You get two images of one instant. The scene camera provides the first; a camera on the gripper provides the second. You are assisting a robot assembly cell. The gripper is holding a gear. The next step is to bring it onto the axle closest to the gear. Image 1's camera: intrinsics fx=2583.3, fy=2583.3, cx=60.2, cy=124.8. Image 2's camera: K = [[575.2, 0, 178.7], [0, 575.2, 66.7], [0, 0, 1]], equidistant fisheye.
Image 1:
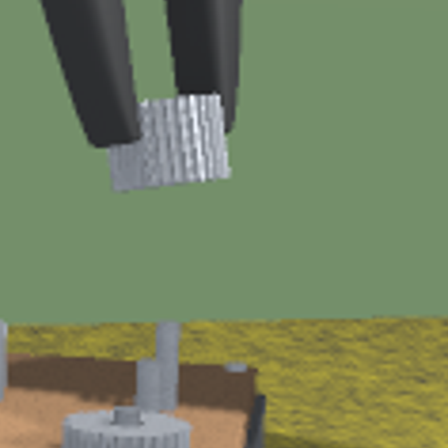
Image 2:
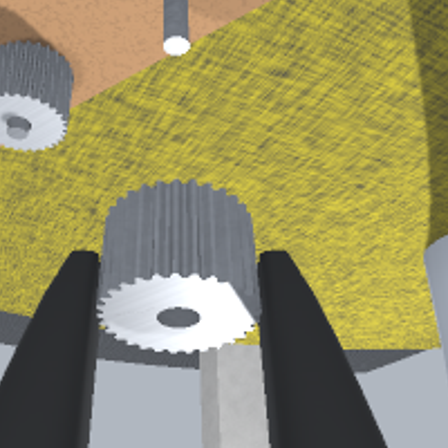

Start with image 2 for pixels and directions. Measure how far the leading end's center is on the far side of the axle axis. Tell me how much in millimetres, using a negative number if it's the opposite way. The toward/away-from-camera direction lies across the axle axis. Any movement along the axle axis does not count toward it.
+4
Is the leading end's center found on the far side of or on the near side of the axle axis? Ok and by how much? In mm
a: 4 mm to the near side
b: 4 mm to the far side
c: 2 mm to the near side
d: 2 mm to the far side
b
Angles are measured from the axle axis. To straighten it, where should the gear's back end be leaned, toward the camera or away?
It should be leaned away from the camera.
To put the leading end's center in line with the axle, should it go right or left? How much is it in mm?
0 mm
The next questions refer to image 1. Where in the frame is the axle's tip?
(149, 361)
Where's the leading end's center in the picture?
(171, 184)
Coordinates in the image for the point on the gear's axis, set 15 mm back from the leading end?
(162, 118)
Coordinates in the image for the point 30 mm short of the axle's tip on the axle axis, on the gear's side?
(155, 230)
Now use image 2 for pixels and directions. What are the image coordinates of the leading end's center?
(178, 228)
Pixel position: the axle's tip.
(176, 46)
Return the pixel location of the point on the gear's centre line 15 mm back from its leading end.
(178, 299)
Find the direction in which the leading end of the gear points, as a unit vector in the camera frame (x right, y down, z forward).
[0.00, -0.59, 0.81]
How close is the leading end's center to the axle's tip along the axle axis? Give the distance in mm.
41 mm
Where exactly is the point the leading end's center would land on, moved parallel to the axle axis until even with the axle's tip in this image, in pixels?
(175, 59)
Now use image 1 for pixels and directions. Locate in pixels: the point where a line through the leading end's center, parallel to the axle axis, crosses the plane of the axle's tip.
(163, 364)
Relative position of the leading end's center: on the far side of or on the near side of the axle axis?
Near side
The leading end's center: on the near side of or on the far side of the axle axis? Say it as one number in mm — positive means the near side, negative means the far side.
+3
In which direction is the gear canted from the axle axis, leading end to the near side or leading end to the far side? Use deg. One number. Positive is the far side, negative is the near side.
-8
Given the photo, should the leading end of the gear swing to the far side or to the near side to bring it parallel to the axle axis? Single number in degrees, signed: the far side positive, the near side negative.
+8
